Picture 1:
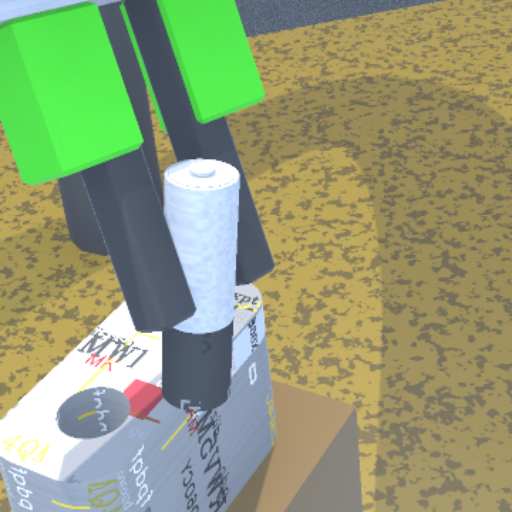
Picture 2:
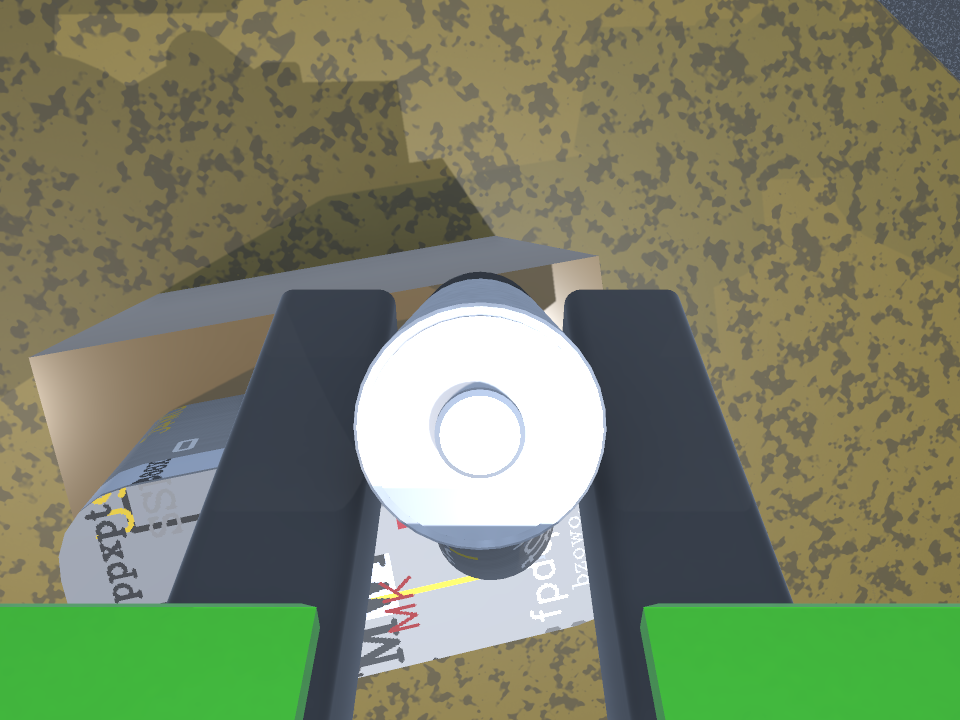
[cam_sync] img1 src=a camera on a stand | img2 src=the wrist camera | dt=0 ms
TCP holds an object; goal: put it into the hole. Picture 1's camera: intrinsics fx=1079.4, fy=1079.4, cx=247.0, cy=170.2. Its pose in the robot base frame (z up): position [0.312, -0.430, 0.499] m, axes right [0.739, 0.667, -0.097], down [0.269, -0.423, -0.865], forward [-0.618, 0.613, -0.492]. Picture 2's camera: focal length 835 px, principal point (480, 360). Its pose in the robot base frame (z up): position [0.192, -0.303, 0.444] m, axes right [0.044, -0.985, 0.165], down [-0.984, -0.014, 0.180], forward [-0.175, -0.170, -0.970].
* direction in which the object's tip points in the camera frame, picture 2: [0.00, -0.14, 0.99]
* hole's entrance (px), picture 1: (93, 412)
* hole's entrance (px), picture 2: (495, 523)
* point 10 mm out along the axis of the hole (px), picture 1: (85, 378)
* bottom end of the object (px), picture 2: (479, 333)
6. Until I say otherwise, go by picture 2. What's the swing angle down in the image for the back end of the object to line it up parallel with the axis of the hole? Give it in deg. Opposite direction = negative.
+2.5
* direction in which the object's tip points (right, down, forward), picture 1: [-0.04, 0.91, 0.41]
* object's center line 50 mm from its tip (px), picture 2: (479, 430)
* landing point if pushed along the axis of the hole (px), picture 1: (205, 451)
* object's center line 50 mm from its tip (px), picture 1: (202, 172)
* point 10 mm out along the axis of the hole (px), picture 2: (509, 551)
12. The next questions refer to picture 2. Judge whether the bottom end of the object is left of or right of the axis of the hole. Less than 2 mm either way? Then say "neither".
left
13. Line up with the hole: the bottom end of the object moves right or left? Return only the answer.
right
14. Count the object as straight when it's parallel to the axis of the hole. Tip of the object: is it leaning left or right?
Right.
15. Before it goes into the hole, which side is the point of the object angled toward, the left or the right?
It's angled toward the right.
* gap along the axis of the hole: 16.9 mm
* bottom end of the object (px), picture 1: (195, 391)
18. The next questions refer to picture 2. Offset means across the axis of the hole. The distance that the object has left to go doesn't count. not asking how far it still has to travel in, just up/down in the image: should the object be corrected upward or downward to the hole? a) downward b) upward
a
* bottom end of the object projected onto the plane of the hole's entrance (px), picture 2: (459, 315)
